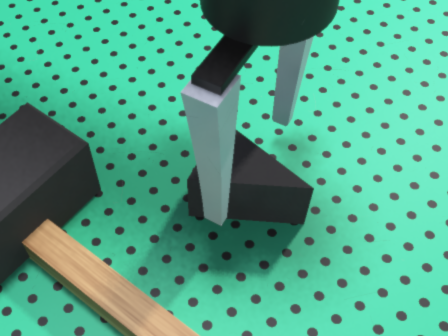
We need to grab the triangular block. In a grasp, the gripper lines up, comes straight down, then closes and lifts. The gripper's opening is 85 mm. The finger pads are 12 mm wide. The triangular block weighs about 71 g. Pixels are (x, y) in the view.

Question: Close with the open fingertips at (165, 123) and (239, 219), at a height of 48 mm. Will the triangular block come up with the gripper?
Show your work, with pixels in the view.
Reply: Way in: clear.
Between the pads: nothing. They close 6 mm short of it.
Answer: No
